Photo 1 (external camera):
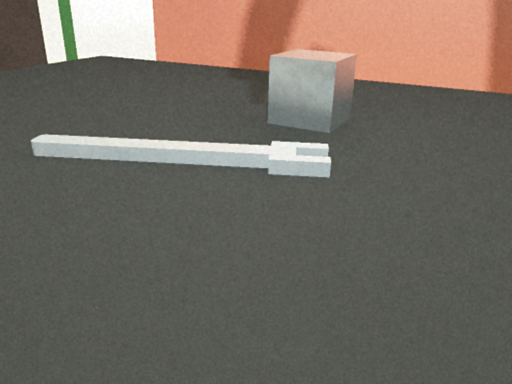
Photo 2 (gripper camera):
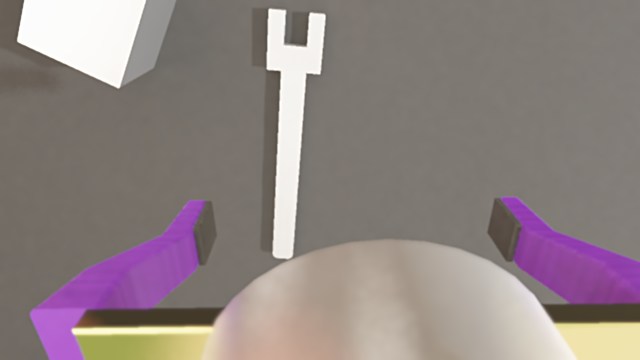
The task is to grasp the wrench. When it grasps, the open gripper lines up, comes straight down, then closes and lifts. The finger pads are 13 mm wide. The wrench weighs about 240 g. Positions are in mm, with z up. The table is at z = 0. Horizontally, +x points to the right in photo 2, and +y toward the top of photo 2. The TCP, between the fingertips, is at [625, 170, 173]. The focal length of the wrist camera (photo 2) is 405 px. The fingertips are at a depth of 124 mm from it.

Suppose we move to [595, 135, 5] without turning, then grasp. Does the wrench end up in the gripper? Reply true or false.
true

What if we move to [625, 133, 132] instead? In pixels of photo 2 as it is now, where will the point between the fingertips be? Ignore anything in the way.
[342, 238]

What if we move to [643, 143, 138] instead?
[387, 226]

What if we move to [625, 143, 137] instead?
[343, 224]

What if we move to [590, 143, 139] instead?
[256, 228]
